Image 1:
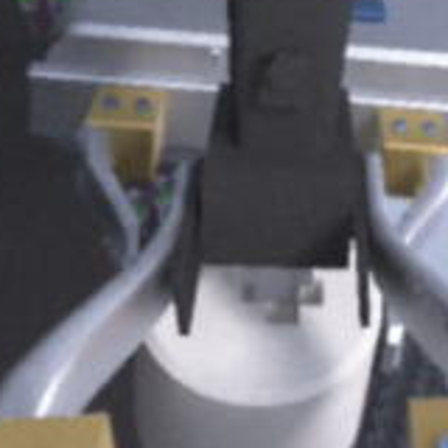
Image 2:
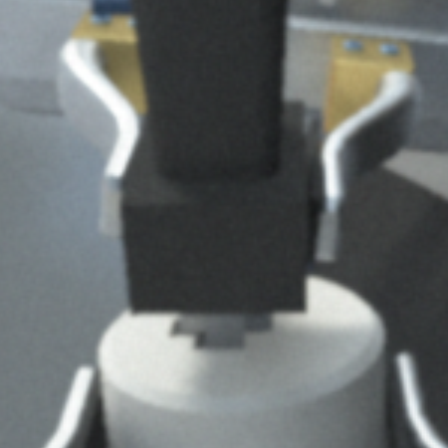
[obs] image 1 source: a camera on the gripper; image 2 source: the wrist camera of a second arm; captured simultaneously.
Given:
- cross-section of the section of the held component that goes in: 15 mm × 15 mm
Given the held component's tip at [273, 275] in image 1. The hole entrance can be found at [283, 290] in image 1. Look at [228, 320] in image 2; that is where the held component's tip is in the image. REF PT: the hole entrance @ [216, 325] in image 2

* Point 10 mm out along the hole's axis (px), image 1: [288, 253]
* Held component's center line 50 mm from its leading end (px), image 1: [288, 36]
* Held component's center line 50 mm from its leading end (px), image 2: [216, 40]
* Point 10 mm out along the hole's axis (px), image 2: [213, 270]
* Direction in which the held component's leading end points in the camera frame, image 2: [0.00, 0.89, 0.45]
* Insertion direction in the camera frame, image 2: [0.04, 0.97, 0.26]
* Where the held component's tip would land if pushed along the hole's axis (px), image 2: [229, 330]
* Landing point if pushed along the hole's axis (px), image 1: [272, 282]
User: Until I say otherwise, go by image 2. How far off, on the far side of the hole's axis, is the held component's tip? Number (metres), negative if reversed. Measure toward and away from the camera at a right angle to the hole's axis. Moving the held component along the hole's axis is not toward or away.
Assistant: -0.002
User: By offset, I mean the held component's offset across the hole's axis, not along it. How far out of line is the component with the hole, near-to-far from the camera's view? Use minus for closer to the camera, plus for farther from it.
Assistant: -2 mm
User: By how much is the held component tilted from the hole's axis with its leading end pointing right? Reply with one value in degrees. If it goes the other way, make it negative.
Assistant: -0.9
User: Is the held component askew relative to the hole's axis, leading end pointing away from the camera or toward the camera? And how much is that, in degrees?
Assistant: Away, 12.3°
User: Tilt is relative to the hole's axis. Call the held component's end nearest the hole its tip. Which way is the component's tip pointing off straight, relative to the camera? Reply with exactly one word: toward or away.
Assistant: away
